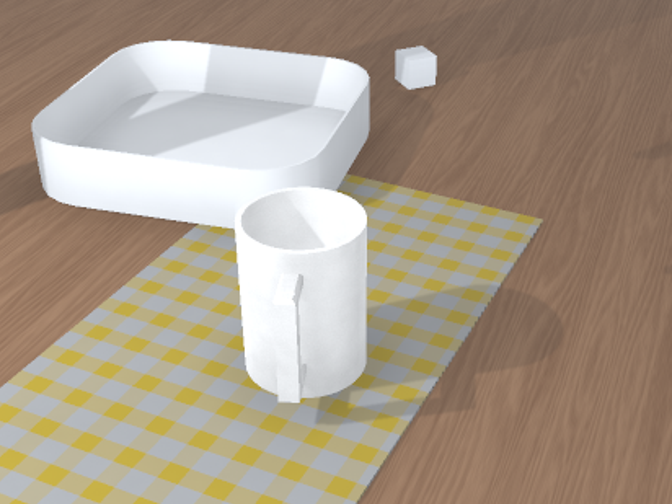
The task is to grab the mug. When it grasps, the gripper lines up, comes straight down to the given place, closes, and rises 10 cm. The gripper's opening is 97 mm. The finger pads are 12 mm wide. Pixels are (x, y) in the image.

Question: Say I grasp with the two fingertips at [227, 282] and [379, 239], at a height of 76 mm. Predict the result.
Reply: It's held firmly, and lifts cleanly.
